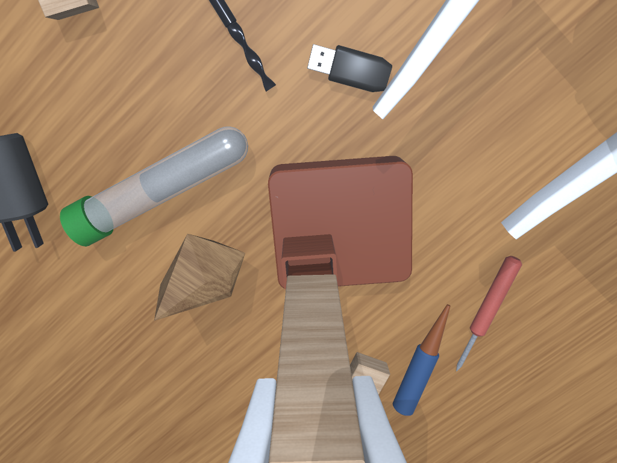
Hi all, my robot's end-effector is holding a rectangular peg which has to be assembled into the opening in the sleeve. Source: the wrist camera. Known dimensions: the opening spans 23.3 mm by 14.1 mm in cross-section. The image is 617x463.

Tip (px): (311, 288)
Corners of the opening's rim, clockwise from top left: (285, 260), (332, 257), (333, 283), (287, 286)
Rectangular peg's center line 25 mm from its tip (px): (312, 315)
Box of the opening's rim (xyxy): [285, 257, 333, 286]
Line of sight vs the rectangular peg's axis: 25.5°
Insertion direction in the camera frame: [-0.02, -0.33, 0.94]
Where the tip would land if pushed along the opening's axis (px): (310, 271)
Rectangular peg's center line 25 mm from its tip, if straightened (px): (313, 316)
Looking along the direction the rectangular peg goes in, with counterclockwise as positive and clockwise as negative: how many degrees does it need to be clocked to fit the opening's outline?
2.6°
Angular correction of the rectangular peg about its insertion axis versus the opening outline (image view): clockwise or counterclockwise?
counterclockwise
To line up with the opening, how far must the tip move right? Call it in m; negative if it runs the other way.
-0.0006
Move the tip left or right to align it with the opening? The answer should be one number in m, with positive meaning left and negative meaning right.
0.0006
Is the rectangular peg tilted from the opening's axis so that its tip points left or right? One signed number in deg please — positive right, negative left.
0.9
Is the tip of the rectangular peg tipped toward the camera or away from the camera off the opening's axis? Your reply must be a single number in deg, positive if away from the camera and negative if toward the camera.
1.2
